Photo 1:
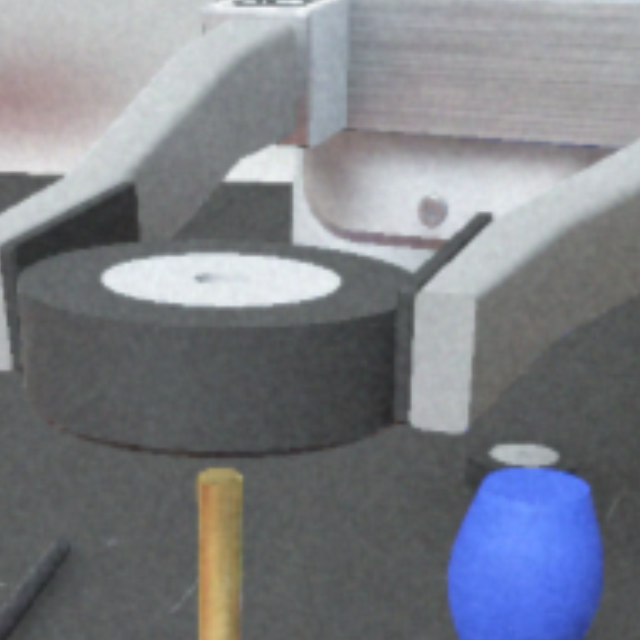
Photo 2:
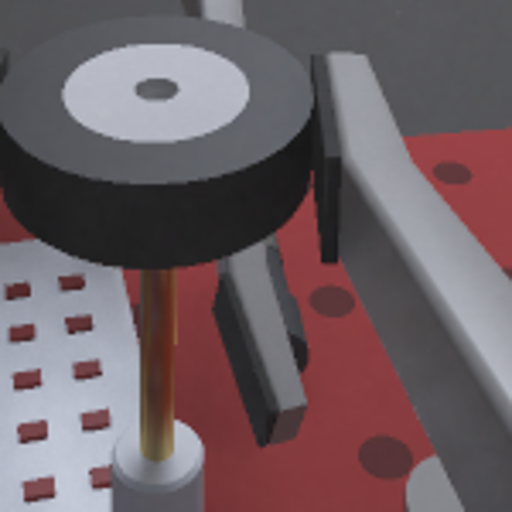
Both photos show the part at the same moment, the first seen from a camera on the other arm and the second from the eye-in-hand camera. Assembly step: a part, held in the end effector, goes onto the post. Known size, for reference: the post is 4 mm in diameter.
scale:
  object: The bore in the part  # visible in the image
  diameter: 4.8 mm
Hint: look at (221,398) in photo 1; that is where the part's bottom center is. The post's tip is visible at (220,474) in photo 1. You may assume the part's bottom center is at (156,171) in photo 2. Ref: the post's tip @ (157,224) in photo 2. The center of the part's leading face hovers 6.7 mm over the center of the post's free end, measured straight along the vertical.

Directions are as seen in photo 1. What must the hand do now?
It's lined up and straight, so slide it straight on.
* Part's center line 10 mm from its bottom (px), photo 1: (221,278)
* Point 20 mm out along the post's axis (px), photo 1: (219,237)
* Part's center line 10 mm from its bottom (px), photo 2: (156,89)
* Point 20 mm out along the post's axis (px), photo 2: (157,60)
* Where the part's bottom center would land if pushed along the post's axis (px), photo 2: (156,224)
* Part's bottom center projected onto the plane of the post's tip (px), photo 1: (221,473)

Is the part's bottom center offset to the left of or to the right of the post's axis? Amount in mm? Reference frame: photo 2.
0.1 mm left
